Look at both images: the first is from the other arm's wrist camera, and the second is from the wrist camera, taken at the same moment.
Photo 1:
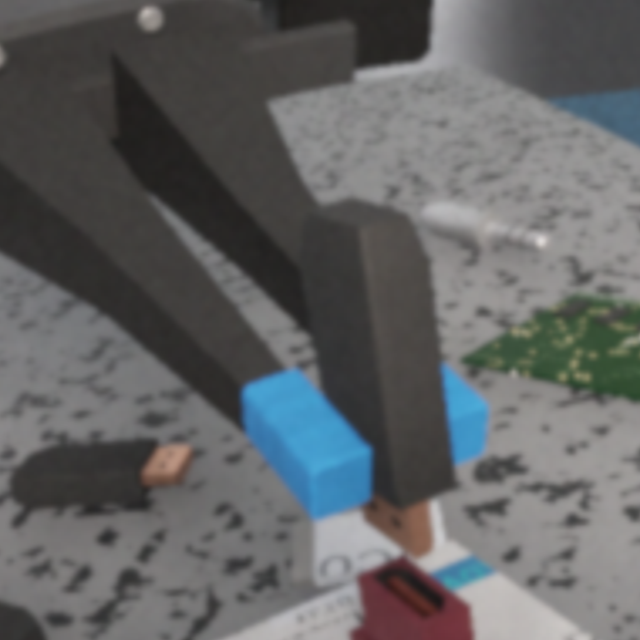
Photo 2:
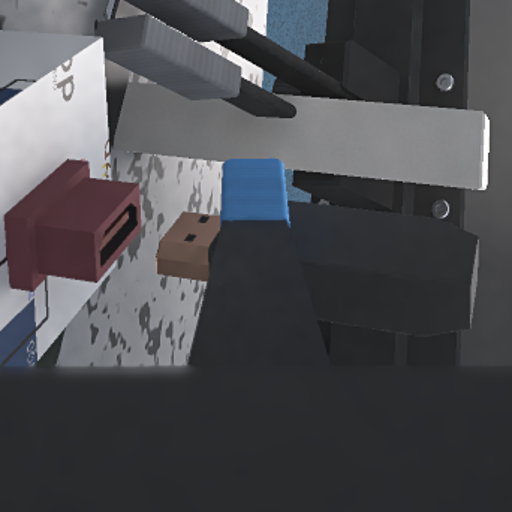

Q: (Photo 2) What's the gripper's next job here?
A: It's lined up and straight, so guide it straight in.
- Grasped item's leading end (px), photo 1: (402, 535)
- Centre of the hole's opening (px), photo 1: (411, 589)
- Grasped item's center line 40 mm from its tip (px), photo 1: (361, 253)
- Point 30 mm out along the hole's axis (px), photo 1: (381, 394)
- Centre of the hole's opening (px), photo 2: (119, 231)
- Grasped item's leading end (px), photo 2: (171, 238)
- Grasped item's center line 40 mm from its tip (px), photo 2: (435, 275)
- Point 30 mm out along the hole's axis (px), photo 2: (304, 256)
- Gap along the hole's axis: 0.0089 m
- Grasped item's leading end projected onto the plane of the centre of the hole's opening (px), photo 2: (119, 231)
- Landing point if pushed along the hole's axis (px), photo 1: (411, 589)
